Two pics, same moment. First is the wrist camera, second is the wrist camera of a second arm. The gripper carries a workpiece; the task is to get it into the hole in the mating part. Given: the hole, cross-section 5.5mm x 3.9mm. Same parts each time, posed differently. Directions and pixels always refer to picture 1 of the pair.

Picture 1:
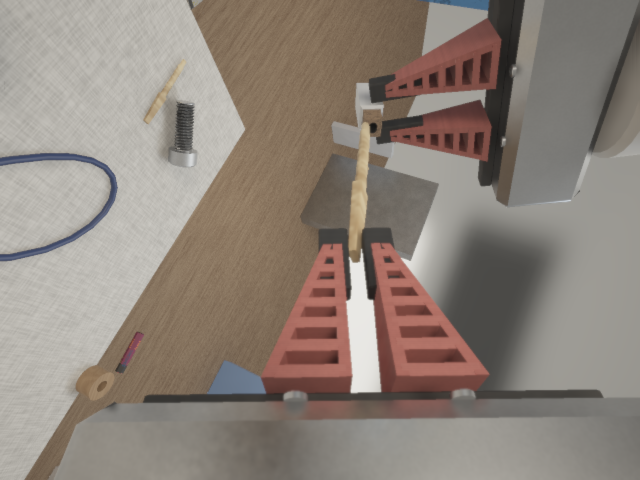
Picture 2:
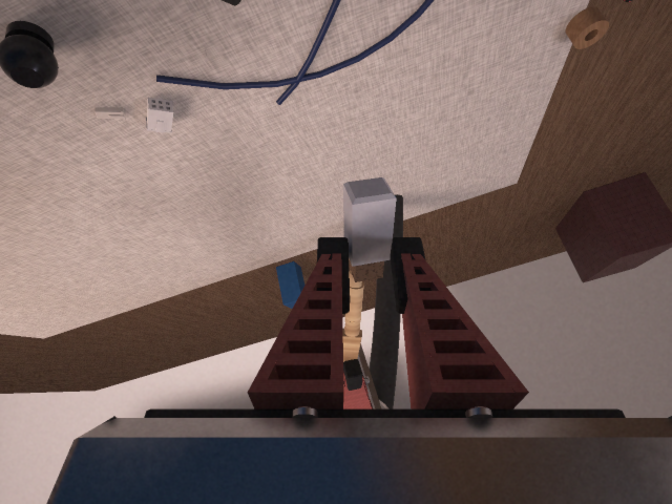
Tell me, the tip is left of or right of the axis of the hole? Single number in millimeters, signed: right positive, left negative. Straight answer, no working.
-3.2

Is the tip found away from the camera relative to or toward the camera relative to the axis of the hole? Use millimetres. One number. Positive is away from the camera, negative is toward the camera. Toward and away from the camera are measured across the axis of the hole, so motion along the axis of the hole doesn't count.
-3.4

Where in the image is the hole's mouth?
[372, 128]

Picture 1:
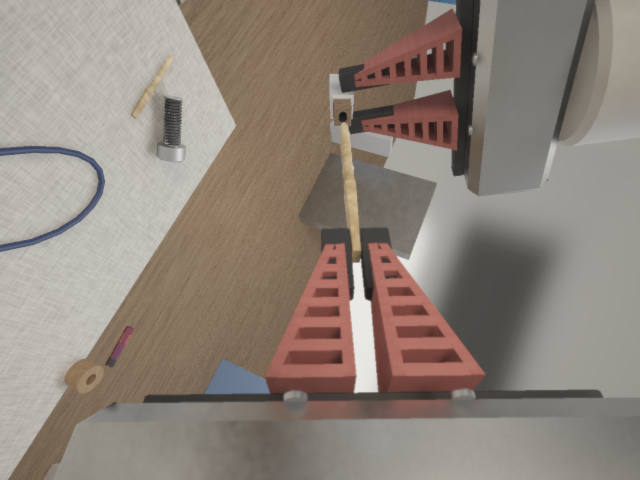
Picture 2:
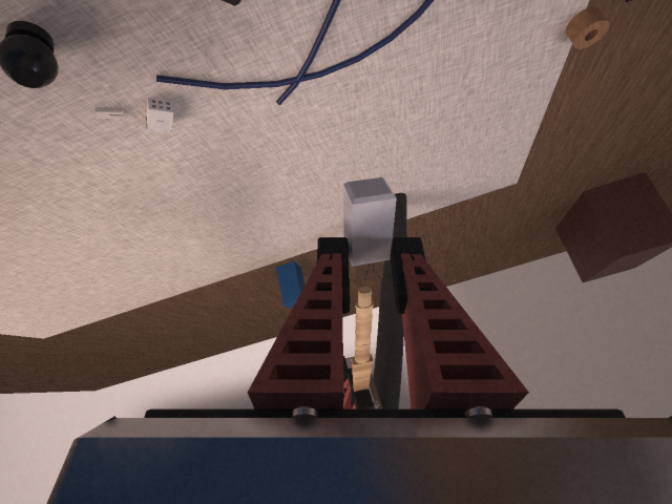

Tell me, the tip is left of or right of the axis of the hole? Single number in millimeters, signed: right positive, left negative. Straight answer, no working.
0.0

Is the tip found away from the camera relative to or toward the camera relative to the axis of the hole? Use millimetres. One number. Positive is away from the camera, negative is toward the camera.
0.0

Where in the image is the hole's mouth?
[342, 117]

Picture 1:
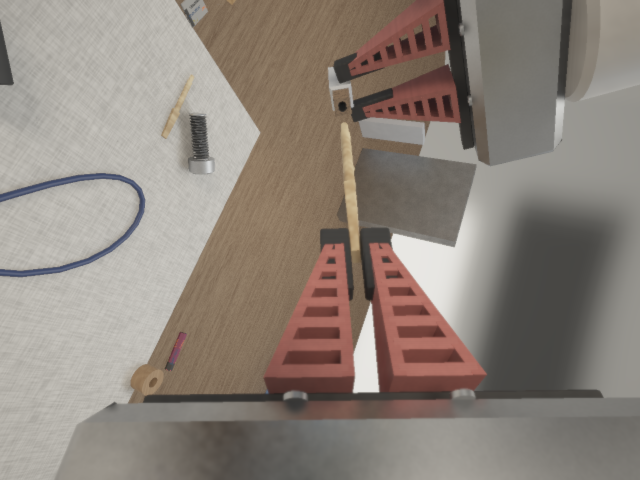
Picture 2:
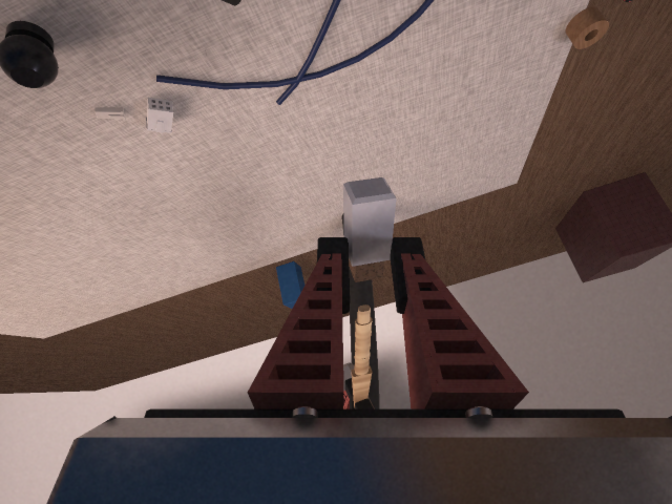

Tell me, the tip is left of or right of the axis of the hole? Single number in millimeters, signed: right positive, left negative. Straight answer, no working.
0.0

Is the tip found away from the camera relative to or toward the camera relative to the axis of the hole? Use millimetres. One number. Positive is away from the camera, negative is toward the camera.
0.0

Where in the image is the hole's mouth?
[342, 106]

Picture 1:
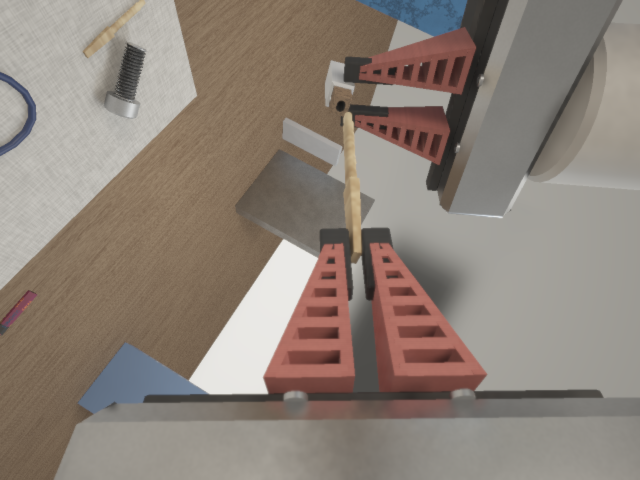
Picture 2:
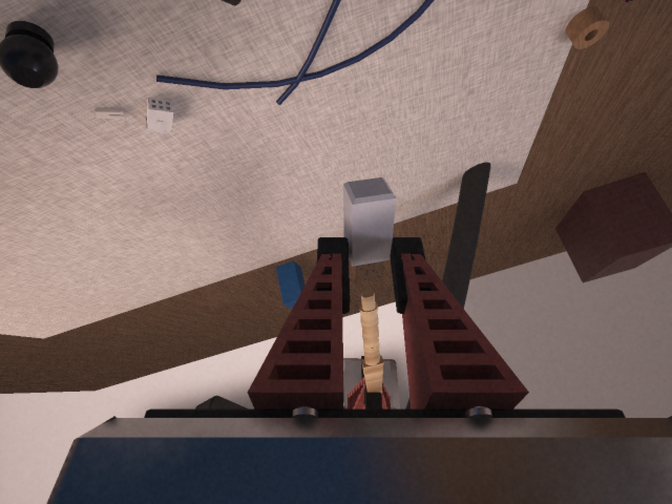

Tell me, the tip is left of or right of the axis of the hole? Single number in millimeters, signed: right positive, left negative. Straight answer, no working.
2.7

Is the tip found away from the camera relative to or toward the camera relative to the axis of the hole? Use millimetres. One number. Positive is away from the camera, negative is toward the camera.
1.3

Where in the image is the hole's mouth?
[340, 106]
